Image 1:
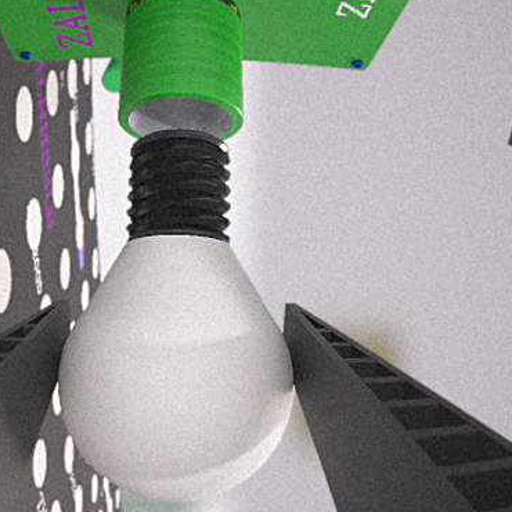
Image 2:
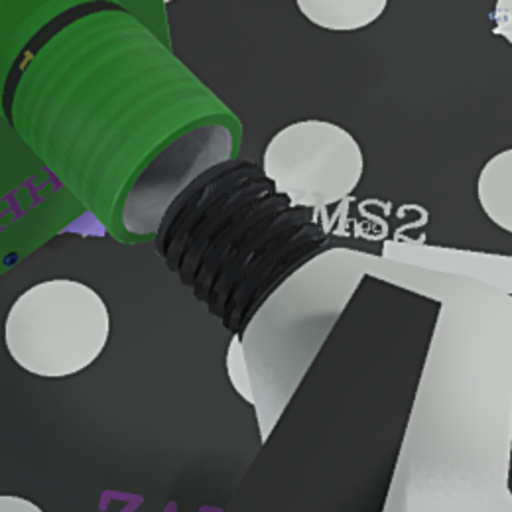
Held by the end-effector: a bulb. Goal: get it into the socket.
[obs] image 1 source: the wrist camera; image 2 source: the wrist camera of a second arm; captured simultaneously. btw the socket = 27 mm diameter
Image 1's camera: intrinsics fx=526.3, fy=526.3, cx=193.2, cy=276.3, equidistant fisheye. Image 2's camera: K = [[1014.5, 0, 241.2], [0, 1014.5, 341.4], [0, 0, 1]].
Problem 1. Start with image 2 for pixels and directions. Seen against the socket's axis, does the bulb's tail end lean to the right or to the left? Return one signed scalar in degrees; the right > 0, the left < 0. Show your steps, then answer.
Leading end at (203, 206)
50 mm back along its center line: (387, 395)
If it were straight, that would be at (387, 395)
The difference has a component of 0.0 px to the left
At about 5.73 px/mm, that's 0.0 / 5.73 = 0.0 mm
Its tail end leans asin(0.0 / 50) = 0° that way
Answer: 0

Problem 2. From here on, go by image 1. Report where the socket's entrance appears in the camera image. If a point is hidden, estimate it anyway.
(180, 122)

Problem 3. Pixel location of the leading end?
(180, 149)

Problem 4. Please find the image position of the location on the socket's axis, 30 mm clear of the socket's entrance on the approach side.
(178, 234)

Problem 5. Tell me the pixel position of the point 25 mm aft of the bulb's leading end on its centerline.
(178, 244)

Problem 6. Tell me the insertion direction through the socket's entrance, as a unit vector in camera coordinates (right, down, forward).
[0.01, -0.99, 0.17]

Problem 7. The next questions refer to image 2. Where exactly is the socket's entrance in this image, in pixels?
(178, 181)

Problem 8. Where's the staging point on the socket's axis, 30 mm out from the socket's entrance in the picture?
(282, 287)

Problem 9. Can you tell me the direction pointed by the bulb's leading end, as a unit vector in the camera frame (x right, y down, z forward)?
[-0.65, -0.70, 0.29]

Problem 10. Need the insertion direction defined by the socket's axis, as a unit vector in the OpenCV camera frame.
[-0.65, -0.70, 0.29]

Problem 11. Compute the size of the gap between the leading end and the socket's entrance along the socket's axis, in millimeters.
7.5

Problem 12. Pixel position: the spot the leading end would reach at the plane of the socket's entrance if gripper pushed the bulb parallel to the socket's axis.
(178, 181)

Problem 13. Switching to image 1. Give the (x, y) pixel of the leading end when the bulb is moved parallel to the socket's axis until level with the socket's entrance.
(180, 122)

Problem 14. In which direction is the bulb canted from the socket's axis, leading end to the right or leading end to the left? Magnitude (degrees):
0°
